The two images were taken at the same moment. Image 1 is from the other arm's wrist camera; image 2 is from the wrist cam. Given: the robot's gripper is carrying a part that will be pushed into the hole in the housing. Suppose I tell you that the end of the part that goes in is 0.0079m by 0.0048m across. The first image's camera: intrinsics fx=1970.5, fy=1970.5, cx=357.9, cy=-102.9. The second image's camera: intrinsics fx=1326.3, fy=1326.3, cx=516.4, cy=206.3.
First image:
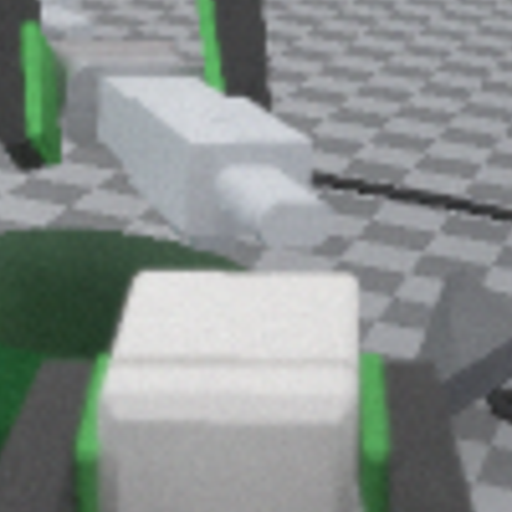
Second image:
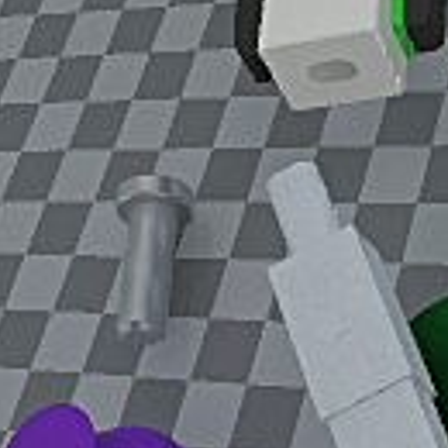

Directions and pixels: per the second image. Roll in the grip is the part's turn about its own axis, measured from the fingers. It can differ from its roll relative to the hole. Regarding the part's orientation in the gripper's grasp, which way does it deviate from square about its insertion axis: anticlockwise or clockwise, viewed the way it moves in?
Anticlockwise
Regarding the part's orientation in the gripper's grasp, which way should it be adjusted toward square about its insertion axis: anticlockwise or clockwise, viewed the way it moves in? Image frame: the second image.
Clockwise
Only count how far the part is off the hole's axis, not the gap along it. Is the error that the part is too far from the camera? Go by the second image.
No
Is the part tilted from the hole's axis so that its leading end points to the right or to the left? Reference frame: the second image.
left
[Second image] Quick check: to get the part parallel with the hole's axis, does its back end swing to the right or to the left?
left
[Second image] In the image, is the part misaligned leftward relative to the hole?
Yes
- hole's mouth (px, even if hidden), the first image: (247, 358)
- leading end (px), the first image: (296, 225)
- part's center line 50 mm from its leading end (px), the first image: (165, 122)
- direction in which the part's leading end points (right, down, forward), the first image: [0.35, 0.09, -0.93]
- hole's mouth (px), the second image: (332, 72)
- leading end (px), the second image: (291, 176)
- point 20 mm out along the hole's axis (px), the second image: (322, 174)
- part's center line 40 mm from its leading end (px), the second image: (380, 409)
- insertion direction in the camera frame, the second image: [-0.01, -0.82, 0.57]
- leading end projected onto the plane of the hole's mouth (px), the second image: (304, 61)
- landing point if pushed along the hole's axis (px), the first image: (285, 322)
